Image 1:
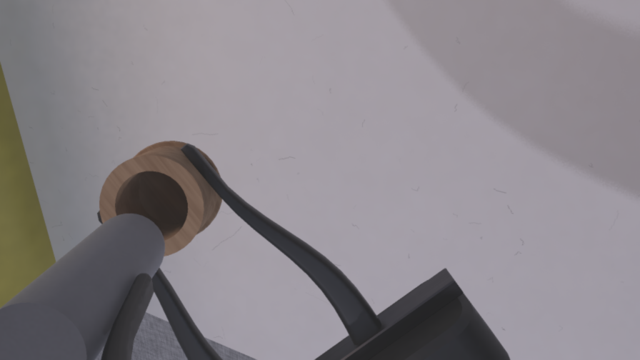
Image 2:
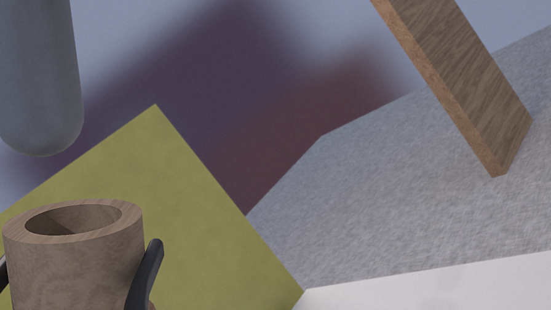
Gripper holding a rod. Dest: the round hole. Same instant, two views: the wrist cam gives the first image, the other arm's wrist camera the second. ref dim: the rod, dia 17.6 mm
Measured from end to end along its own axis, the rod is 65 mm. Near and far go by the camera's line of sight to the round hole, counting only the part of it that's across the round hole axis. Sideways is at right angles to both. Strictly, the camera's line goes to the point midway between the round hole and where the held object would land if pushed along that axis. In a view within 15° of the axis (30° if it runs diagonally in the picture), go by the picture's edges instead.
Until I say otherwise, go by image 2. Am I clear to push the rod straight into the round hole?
Not yet. Shift the rod 4 mm right and 3 mm to the far side. Then guide it straight in.

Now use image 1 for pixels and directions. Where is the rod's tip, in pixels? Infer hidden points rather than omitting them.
(137, 238)

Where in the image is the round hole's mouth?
(151, 207)

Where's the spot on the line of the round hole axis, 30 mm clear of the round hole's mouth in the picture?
(119, 231)

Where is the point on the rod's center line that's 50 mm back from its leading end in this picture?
(65, 316)

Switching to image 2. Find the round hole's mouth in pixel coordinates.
(74, 218)

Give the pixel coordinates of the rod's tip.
(45, 154)

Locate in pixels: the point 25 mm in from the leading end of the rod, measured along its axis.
(27, 34)

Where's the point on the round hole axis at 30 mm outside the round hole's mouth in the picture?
(60, 85)

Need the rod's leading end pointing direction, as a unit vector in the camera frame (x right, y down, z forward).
[0.04, 0.96, 0.26]

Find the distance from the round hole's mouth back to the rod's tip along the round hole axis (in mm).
16 mm

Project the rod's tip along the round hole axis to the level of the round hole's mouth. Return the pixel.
(53, 225)

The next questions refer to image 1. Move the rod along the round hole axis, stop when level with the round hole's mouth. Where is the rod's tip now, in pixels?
(153, 225)

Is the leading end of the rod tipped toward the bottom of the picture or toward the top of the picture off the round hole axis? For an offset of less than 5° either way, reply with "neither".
neither

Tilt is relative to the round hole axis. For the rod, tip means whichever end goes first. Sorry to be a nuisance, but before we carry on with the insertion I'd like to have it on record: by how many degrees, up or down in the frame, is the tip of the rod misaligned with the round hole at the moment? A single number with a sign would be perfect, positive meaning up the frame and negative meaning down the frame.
+2°
